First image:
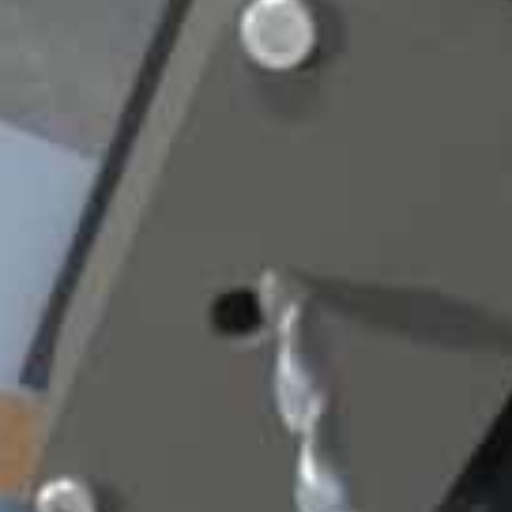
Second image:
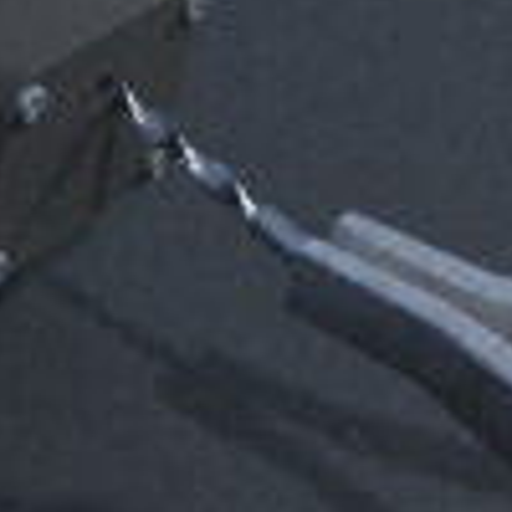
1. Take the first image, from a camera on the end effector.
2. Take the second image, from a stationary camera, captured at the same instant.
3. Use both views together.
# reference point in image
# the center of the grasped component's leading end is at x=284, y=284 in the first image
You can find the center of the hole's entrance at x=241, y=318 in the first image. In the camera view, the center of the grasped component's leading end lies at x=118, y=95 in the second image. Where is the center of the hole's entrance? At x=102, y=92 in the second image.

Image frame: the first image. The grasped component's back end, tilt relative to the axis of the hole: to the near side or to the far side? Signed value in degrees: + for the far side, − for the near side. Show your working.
If it were straight, the grasped component would be seen about 25° from end-on
It's seen about 38° from end-on
Its back end leans 38 - 25 = 13° to the far side, so its leading end points to the near side
So: 13

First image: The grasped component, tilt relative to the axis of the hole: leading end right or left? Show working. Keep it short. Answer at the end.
Leading end at x=284, y=284
30 mm back along its center line: x=329, y=489
If it were straight, that would be at x=295, y=431
The difference has a component of 33.1 px right
At about 11.37 px/mm, that's 33.1 / 11.37 = 2.9 mm
Its back end leans asin(2.9 / 30) = 6° that way, so its leading end points left
So: Left

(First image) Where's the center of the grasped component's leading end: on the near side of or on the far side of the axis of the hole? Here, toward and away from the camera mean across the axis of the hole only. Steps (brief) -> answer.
The first image: leading end at x=284, y=284, hole at x=241, y=318
The second image: leading end at x=118, y=95, hole at x=102, y=92
Let g be the gap along the axis, d the offset away from the first image's camera, and s the offset to the right in the first image
s ≈ 4.6 mm
In the first image it looks -3.4 mm out along the axis: 0.44 g + 0.9 d - 0.03 s = -3.4
In the second image it looks 2.9 mm out along the axis: 0.93 g - 0.2 d + 0.32 s = 2.9
Solving: g = 0.7 mm, d = -4.0 mm
So: Near side

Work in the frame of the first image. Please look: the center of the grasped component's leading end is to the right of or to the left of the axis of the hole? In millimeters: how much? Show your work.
Leading end at x=284, y=284, hole at x=241, y=318
Gap along the axis ≈ 0.7 mm
Pushed straight in, it lands at x=284, y=281
Its miss has a component of 43.8 px right
Scale that way ≈ 9.56 px/mm
Offset = 43.8 / 9.56 = 4.6 mm
So: Right, 4.6 mm
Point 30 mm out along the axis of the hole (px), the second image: x=244, y=161
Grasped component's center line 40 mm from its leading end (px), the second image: x=276, y=231
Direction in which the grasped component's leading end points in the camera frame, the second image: [-0.66, -0.59, 0.46]
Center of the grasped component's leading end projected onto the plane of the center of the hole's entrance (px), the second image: x=115, y=93

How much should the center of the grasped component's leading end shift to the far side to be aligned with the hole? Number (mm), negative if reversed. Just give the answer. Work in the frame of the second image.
-6.0

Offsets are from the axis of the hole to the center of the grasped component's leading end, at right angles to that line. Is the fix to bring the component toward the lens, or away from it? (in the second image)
Toward the lens, 6.0 mm.
